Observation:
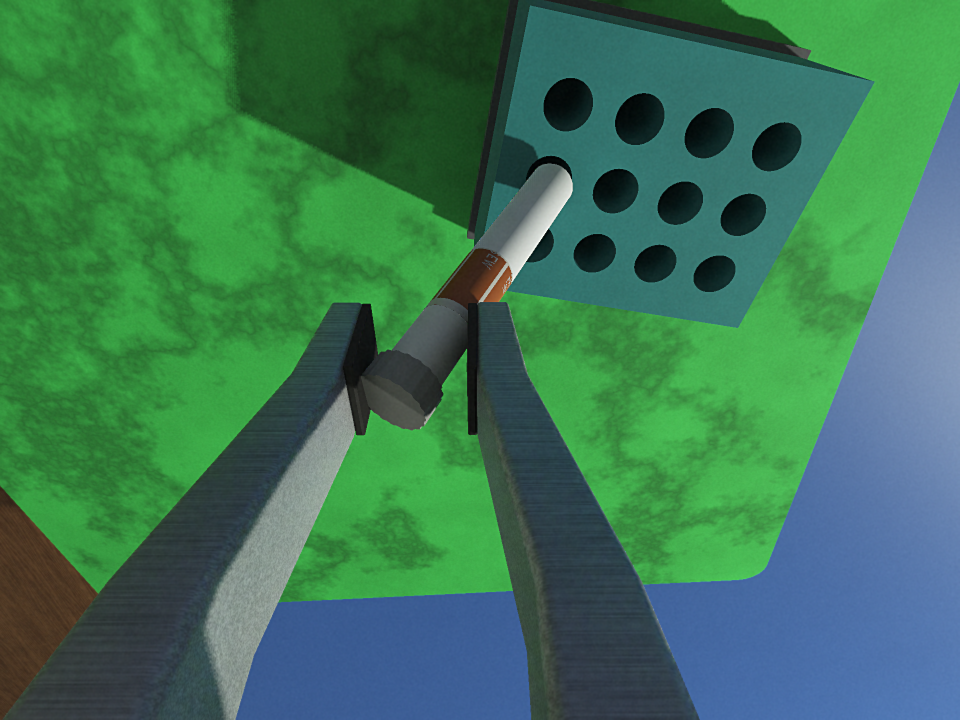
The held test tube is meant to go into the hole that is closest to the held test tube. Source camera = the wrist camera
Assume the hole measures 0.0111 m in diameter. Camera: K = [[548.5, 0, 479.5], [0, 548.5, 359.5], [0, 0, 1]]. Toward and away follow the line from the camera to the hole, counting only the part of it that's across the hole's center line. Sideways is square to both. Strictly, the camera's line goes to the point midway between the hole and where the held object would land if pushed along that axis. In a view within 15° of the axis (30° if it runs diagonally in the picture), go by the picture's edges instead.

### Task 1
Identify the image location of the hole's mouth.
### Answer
[548, 179]

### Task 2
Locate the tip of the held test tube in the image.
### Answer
[553, 182]

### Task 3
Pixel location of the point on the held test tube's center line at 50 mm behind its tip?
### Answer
[455, 315]

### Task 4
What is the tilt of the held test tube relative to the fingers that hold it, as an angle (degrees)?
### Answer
28.5°

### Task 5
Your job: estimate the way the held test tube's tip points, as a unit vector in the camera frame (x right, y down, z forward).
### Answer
[0.44, -0.68, 0.59]

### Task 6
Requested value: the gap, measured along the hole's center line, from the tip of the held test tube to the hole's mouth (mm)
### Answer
2 mm

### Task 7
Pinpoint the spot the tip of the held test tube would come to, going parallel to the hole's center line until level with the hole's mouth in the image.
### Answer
[552, 179]

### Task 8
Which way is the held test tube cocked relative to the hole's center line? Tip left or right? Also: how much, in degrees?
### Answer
right, 28.9°

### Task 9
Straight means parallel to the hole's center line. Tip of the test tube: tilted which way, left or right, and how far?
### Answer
28.9° to the right

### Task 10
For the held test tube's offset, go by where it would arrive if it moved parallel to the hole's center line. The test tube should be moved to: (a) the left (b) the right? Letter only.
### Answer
a

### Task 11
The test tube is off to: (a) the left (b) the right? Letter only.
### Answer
b

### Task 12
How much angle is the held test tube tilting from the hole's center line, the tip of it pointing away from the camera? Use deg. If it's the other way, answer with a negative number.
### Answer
-1.1
